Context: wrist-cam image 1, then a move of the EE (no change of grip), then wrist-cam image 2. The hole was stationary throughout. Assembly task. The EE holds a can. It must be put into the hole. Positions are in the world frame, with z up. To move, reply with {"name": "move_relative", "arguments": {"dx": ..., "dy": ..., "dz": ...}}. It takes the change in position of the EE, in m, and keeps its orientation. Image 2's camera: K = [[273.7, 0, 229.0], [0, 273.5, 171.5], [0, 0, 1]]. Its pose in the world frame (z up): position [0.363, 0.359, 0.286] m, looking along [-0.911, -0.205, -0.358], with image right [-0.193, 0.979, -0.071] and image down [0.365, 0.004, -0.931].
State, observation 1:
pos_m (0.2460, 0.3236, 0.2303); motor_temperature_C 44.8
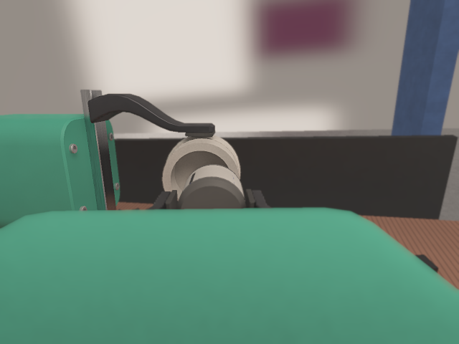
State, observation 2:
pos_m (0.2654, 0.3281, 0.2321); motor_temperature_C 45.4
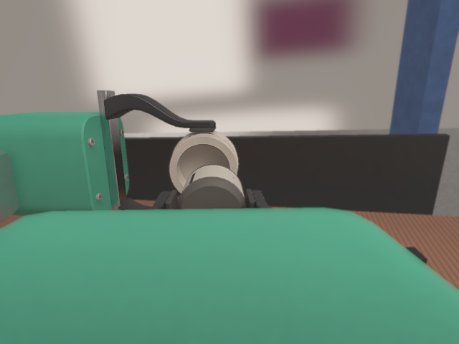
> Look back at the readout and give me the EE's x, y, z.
(0.2654, 0.3281, 0.2321)
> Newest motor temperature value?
45.4 C
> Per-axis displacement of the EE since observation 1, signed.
(0.0194, 0.0045, 0.0018)
